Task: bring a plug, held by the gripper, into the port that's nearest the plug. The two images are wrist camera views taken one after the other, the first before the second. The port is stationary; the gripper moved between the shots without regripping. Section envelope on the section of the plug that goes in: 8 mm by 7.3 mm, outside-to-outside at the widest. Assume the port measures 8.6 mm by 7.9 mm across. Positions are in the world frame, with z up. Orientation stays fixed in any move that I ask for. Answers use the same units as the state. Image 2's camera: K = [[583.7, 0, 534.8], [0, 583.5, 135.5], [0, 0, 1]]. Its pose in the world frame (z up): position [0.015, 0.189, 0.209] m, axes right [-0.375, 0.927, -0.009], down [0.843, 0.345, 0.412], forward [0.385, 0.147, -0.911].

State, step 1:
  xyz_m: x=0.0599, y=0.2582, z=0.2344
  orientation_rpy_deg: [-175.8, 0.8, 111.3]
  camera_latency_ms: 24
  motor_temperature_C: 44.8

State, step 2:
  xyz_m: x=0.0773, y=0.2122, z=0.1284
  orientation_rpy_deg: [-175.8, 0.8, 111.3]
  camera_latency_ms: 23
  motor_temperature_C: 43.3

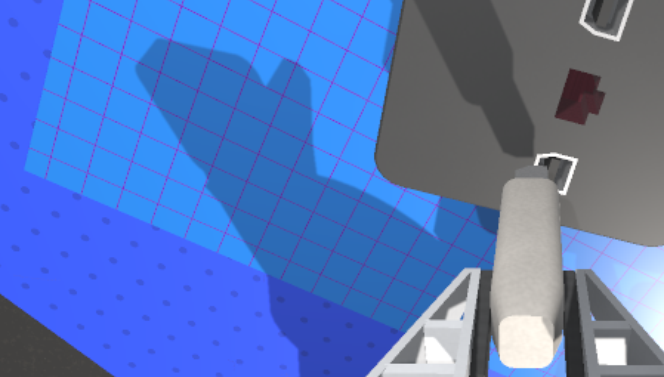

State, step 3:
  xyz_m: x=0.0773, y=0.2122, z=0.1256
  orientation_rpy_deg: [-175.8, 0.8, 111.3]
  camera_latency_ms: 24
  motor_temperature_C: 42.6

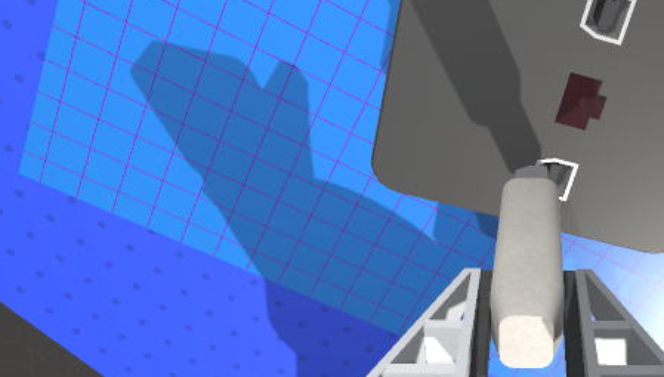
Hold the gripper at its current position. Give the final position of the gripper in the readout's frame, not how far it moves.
x=0.0773, y=0.2122, z=0.1256
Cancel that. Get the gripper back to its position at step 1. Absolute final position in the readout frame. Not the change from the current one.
x=0.0599, y=0.2582, z=0.2344
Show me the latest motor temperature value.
42.6 C
